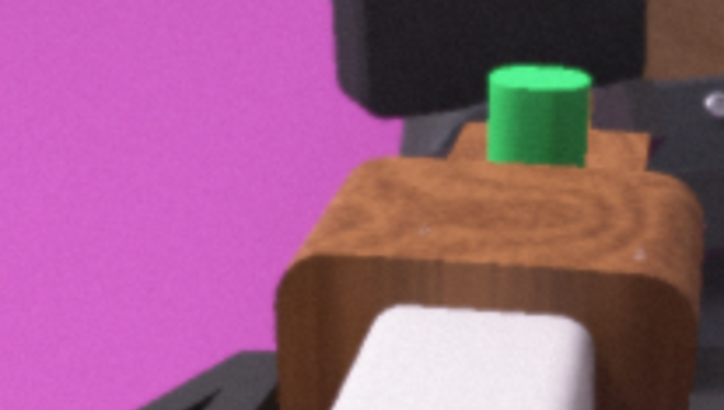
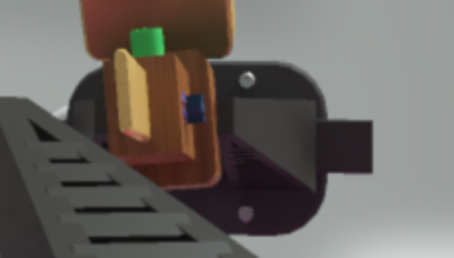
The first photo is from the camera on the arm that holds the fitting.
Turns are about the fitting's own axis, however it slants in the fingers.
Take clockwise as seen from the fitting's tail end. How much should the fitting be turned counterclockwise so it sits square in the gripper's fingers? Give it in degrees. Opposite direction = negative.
5
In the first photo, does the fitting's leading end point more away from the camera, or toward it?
away
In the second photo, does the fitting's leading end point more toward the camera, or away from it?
toward
